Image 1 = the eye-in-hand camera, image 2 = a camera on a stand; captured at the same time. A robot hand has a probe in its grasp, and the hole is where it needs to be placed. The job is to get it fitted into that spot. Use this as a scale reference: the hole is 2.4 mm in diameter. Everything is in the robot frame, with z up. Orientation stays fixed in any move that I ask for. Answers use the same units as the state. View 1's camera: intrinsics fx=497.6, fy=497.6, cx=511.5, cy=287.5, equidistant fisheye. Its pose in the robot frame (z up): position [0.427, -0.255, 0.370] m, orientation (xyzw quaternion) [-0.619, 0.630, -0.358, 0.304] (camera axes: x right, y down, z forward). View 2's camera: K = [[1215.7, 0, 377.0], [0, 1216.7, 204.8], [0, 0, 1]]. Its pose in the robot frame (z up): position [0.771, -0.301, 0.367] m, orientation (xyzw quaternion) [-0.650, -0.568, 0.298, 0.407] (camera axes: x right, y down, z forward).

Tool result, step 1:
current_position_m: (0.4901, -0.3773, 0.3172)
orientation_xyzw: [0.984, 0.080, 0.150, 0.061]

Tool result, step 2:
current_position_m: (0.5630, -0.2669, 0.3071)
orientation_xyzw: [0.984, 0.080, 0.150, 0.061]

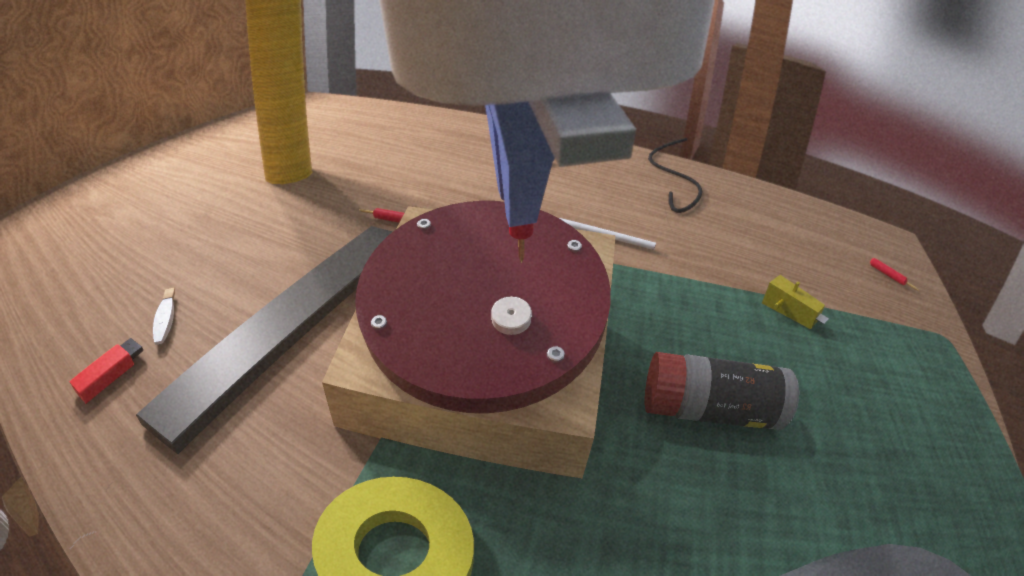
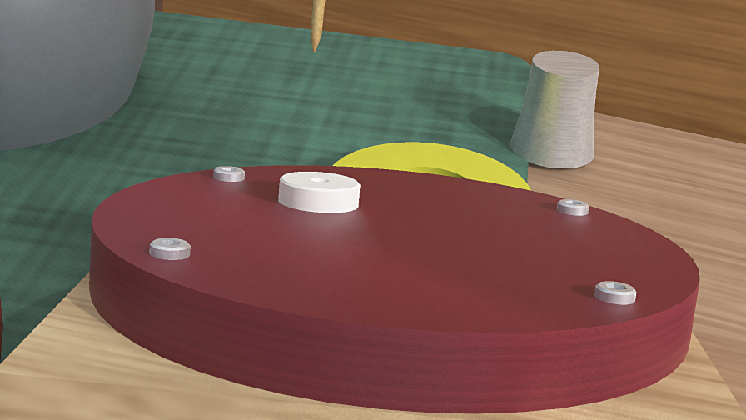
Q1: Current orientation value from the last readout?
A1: [0.984, 0.080, 0.150, 0.061]
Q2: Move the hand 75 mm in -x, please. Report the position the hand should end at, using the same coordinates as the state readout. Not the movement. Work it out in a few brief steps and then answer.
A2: Now at (0.5630, -0.2669, 0.3071)
Move by (-0.0750, 0.0000, 0.0000)
x: 0.5630 - 0.0750 = 0.4880
y: -0.2669 + 0.0000 = -0.2669
z: 0.3071 + 0.0000 = 0.3071
Answer: (0.4880, -0.2669, 0.3071)
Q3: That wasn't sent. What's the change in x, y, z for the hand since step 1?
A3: (0.0729, 0.1104, -0.0101)
